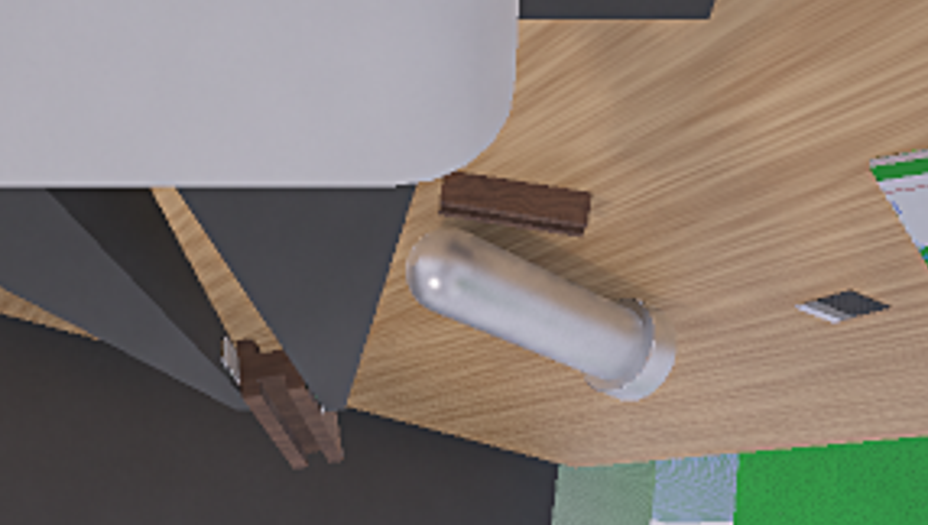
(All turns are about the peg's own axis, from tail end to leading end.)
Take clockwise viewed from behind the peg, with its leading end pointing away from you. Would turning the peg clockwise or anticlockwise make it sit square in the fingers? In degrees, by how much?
clockwise, 11°
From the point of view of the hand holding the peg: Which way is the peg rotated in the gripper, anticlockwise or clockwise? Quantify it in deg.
anticlockwise, 11°
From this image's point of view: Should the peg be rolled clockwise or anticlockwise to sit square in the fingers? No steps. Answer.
clockwise
